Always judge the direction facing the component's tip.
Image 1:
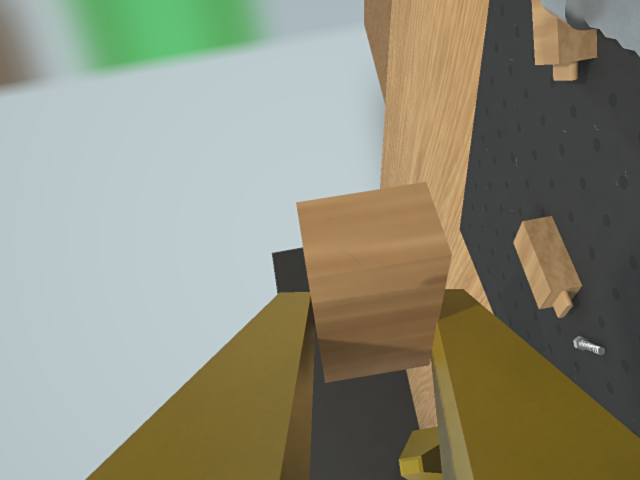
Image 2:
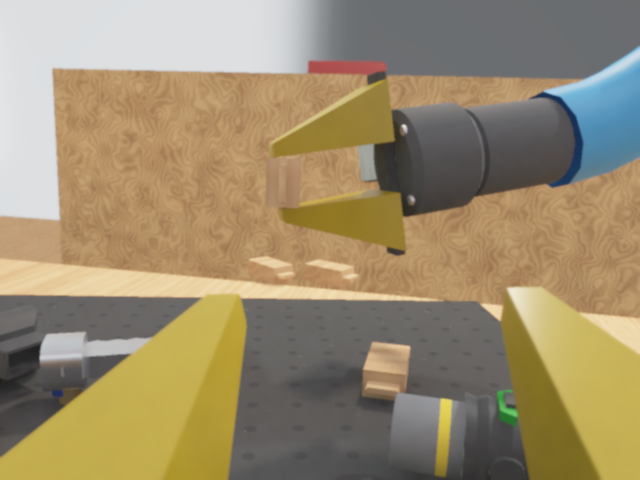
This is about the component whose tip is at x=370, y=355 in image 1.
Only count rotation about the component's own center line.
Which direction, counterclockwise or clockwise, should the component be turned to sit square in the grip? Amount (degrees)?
counterclockwise, 10°
